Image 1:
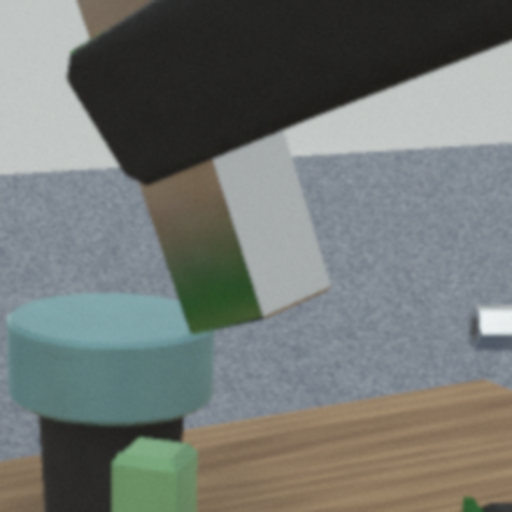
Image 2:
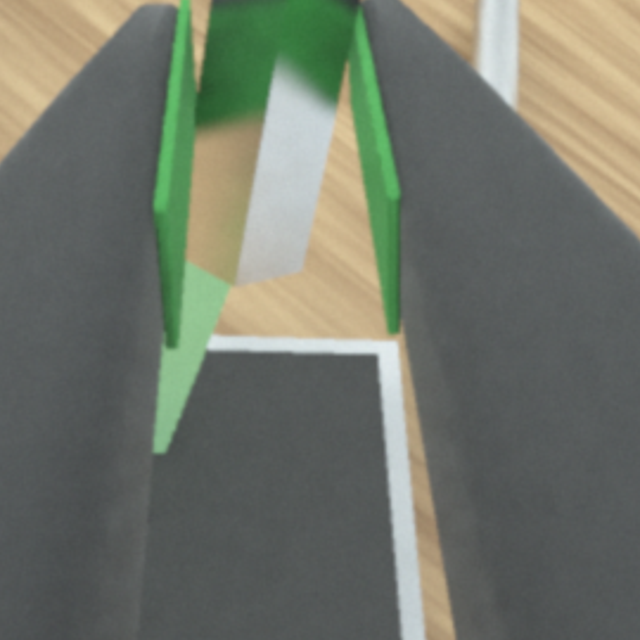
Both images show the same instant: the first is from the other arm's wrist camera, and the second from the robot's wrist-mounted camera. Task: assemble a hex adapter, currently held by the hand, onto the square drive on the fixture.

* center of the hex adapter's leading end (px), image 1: [258, 307]
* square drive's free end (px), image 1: [155, 448]
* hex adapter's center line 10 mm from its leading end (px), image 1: [221, 192]
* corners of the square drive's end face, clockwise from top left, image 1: [117, 453], [137, 436], [191, 443], [173, 460]
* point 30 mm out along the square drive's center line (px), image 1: [158, 103]
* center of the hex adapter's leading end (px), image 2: [240, 240]
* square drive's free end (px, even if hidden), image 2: [216, 225]
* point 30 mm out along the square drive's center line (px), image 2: [270, 70]
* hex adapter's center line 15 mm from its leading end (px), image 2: [263, 117]
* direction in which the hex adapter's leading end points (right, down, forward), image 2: [-0.21, 0.83, 0.52]
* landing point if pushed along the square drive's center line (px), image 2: [216, 302]
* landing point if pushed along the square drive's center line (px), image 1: [252, 461]
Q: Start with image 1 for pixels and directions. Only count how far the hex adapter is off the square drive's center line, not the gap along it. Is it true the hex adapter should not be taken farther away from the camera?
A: No
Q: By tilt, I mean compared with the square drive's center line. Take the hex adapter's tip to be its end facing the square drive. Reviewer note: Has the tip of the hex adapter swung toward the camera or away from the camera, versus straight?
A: The tip has swung 5° toward the camera.
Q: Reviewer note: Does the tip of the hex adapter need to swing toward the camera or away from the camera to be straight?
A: The tip needs to swing 5° away from the camera.
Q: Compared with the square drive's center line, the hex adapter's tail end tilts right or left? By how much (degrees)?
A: 20° left
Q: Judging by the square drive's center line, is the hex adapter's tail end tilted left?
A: yes
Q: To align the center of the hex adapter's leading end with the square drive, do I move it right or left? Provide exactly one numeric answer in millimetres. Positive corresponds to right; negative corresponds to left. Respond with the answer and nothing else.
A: -8.8
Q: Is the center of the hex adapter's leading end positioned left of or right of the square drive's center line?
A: right
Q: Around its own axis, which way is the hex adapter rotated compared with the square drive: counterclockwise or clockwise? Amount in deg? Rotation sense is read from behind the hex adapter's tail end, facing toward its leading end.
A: 21° counterclockwise
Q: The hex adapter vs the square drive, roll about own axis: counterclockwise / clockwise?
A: counterclockwise
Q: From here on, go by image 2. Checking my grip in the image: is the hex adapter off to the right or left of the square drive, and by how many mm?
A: Right, 2.9 mm
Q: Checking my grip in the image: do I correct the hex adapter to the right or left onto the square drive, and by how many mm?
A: Left, 2.9 mm
